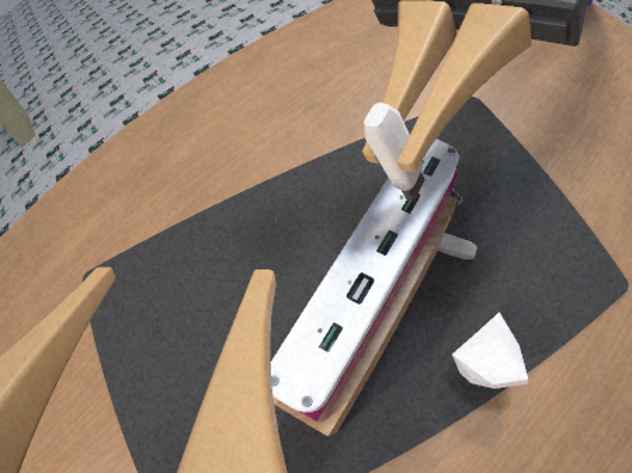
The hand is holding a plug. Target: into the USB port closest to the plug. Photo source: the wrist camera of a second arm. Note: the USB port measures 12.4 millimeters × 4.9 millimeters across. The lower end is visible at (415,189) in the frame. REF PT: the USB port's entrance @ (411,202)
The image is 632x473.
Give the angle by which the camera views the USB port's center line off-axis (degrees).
32
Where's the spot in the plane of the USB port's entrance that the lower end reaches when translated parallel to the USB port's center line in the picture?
(412,202)
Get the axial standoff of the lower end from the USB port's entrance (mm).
11.0
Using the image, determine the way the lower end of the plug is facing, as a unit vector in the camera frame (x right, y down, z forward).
[0.37, 0.40, 0.84]
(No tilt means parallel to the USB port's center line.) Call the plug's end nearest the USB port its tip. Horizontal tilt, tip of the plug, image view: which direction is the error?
Right
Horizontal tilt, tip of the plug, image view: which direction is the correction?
Left
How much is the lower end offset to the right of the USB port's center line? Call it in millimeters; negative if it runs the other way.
0.7
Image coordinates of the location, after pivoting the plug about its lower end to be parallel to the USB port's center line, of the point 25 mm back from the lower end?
(423,155)
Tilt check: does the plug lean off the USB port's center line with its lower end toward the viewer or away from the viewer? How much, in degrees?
6° away
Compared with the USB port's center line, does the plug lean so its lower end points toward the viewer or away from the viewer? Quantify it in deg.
6° away
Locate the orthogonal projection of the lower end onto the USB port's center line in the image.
(413,189)
